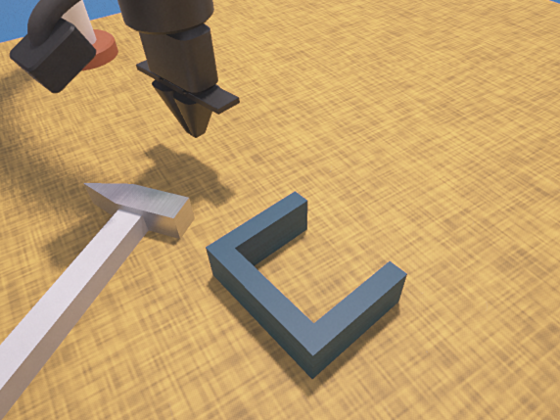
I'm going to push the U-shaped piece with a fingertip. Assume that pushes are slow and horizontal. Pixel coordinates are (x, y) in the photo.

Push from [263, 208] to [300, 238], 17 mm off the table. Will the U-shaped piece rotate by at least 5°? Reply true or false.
true
